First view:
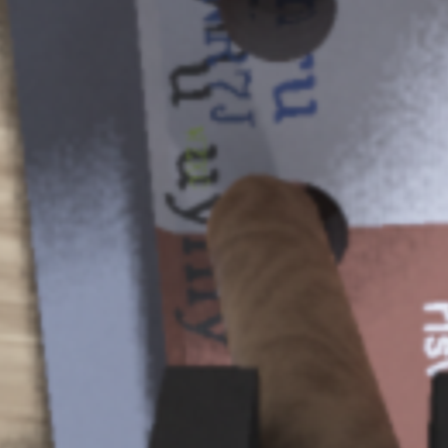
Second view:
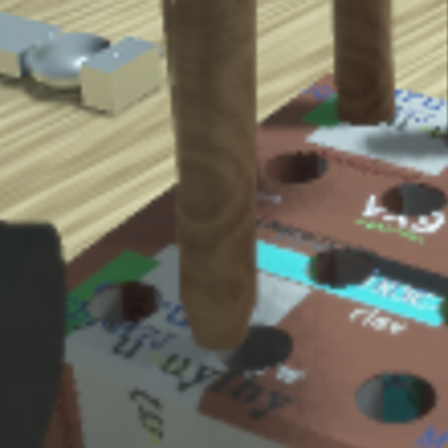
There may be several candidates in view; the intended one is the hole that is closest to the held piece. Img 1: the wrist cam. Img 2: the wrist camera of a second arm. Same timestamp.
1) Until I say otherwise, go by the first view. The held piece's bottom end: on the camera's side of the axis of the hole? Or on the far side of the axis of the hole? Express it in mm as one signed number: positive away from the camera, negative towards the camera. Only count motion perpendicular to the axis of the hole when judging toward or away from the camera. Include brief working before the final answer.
The first view: tip at (257, 208), hole at (291, 234)
The second view: tip at (219, 338), hole at (254, 347)
Let g be the gap along the axis, d the offset away from the first view's camera, and s the offset to the right in the first view
s ≈ -2.8 mm
In the first view it looks -1.7 mm out along the axis: 0.38 g + 0.92 d + 0.02 s = -1.7
In the second view it looks 1.3 mm out along the axis: 0.81 g - 0.43 d + 0.41 s = 1.3
Solving: g = 1.7 mm, d = -2.5 mm
Answer: -2.5
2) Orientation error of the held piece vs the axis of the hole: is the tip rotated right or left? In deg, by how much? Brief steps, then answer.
Tip at (257, 208)
30 mm back along its center line: (301, 367)
If it were straight, that would be at (236, 384)
The difference has a component of 63.5 px right
At about 15.86 px/mm, that's 63.5 / 15.86 = 4.0 mm
Its back end leans asin(4.0 / 30) = 8° that way, so its tip points left
Answer: left, 8°
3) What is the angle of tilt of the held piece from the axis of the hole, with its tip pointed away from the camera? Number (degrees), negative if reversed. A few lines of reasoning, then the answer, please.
Tip at (257, 208)
30 mm back along its center line: (301, 367)
If it were straight, that would be at (236, 384)
The difference has a component of 20.9 px towards the camera
At about 14.29 px/mm, that's 20.9 / 14.29 = 1.5 mm
Its back end leans asin(1.5 / 30) = 3° that way, so its tip points away from the camera
Answer: 3
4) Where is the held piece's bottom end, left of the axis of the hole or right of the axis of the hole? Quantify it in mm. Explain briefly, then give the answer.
Tip at (257, 208), hole at (291, 234)
Gap along the axis ≈ 1.8 mm
Pushed straight in, it lands at (258, 200)
Its miss has a component of 36.6 px left
Scale that way ≈ 13.2 px/mm
Offset = 36.6 / 13.2 = 2.8 mm
Answer: left, 2.8 mm
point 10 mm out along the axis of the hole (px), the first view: (287, 286)
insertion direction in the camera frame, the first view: [0.01, -0.38, 0.93]
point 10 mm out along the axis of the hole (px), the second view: (248, 272)
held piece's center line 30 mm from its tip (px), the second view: (215, 79)
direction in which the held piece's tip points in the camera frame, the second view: [-0.03, 0.93, 0.36]
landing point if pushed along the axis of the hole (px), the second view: (220, 351)
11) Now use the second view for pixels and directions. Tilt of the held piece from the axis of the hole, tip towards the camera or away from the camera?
towards
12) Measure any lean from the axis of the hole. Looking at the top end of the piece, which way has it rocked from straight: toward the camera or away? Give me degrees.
Away from the camera, 7°
